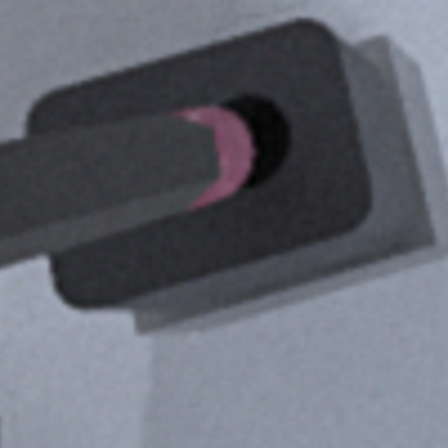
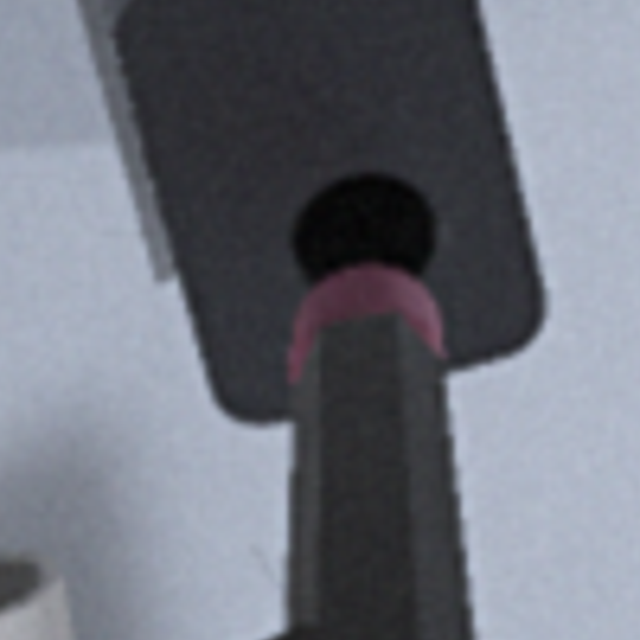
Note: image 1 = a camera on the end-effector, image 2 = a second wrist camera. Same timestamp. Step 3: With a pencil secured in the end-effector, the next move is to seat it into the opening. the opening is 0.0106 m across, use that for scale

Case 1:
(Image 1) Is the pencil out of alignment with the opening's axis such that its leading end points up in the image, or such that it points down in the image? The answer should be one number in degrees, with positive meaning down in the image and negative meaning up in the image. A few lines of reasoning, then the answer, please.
Leading end at (210, 153)
50 mm back along its center line: (28, 197)
If it were straight, that would be at (79, 110)
The difference has a component of 86.8 px down in the image
At about 12.56 px/mm, that's 86.8 / 12.56 = 6.9 mm
Its back end leans asin(6.9 / 50) = 8° that way, so its leading end points up in the image
Answer: -8
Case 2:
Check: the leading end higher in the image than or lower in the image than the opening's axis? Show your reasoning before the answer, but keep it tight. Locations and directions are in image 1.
Leading end at (210, 153), opening at (242, 141)
Gap along the axis ≈ 17.7 mm
Pushed straight in, it lands at (243, 164)
Its miss has a component of 22.7 px down in the image
Scale that way ≈ 9.01 px/mm
Offset = 22.7 / 9.01 = 2.5 mm
Answer: Lower
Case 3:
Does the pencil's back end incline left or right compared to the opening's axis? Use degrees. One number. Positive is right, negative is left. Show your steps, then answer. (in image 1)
Leading end at (210, 153)
50 mm back along its center line: (28, 197)
If it were straight, that would be at (79, 110)
The difference has a component of 45.6 px left
At about 12.11 px/mm, that's 45.6 / 12.11 = 3.8 mm
Its back end leans asin(3.8 / 50) = 4° that way, so its leading end points right
Answer: -4
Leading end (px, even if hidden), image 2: (367, 327)
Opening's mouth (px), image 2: (366, 239)
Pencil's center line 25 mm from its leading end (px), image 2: (371, 442)
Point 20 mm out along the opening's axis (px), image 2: (410, 334)
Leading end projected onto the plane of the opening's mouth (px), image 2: (331, 243)
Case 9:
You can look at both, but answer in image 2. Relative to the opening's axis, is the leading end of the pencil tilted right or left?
Right
